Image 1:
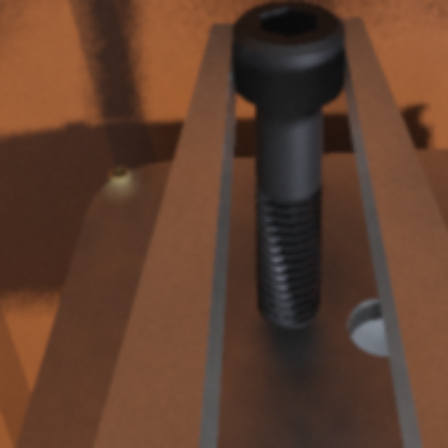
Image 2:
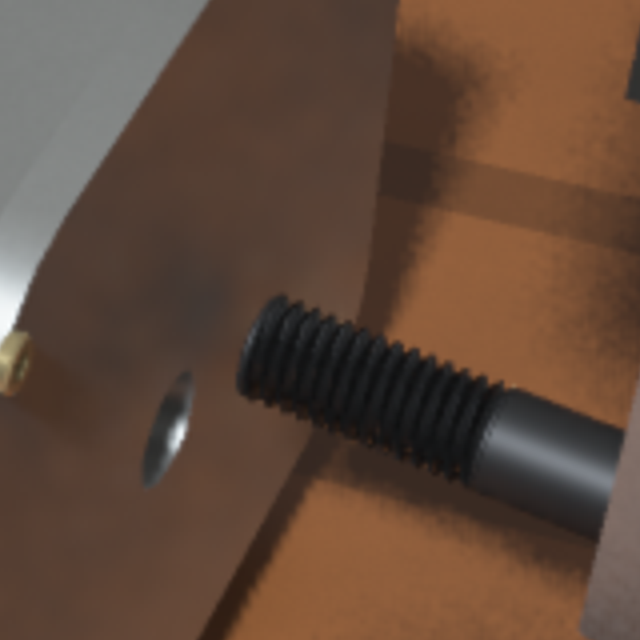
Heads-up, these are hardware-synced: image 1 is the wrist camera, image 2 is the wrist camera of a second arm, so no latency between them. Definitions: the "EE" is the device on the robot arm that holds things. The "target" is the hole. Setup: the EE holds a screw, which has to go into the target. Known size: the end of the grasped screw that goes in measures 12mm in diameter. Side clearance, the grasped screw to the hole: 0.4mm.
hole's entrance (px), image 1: [383, 326]
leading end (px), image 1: [288, 304]
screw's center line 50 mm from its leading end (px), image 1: [288, 62]
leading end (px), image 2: [259, 344]
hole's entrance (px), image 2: [168, 430]
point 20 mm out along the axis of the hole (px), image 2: [348, 496]
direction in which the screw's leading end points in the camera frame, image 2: [-0.88, -0.40, 0.25]
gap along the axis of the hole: 2.8 mm
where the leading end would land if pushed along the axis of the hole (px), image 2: [234, 335]
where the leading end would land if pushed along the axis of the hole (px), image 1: [289, 316]
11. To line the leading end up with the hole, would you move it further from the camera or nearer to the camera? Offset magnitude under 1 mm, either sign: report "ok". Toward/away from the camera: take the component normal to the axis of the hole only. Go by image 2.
nearer
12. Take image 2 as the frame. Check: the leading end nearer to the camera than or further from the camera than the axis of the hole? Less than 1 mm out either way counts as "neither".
further
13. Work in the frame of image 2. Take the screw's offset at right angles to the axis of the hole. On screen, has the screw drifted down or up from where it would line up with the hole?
Up
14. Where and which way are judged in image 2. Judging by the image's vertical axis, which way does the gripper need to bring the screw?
Down
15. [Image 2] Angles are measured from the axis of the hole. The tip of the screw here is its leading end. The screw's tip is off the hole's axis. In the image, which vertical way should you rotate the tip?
Down
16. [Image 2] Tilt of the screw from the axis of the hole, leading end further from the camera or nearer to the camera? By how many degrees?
further, 2°
